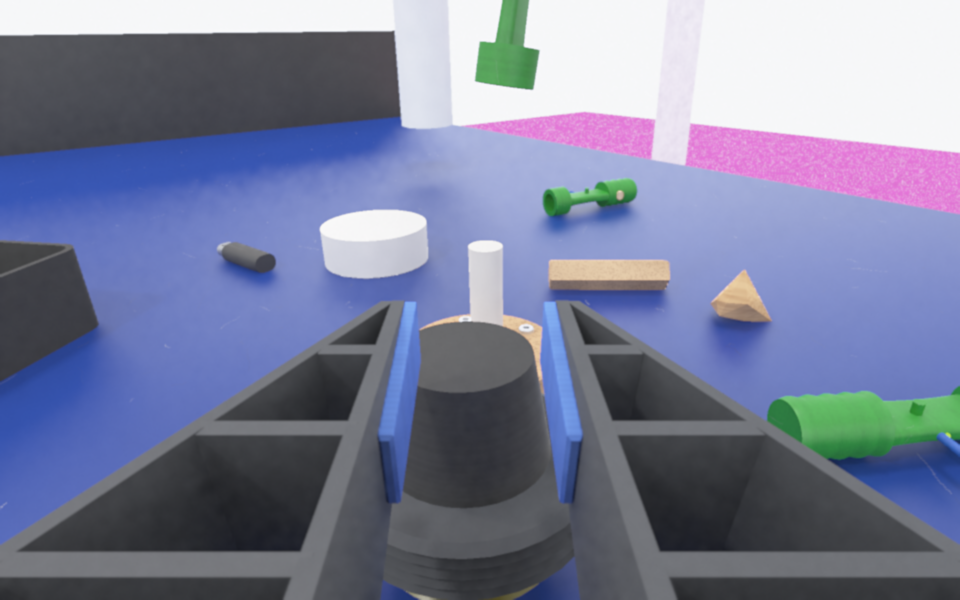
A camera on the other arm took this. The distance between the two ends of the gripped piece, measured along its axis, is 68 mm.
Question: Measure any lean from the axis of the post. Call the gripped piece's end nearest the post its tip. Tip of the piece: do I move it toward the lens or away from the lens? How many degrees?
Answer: Away from the lens, 2°

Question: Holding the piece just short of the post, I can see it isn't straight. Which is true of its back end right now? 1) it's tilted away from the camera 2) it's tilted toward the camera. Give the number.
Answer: 1

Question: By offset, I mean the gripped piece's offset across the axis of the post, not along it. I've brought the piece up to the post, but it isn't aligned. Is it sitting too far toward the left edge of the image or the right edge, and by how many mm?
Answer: The right edge, 7 mm

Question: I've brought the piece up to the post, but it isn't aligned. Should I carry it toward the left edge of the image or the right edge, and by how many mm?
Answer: The left edge, 7 mm

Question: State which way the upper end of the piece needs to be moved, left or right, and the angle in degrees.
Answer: Left, 9 degrees

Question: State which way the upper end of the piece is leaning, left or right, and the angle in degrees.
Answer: Right, 9 degrees

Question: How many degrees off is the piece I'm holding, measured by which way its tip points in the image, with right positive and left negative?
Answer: -9°

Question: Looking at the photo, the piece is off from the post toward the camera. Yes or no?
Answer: No
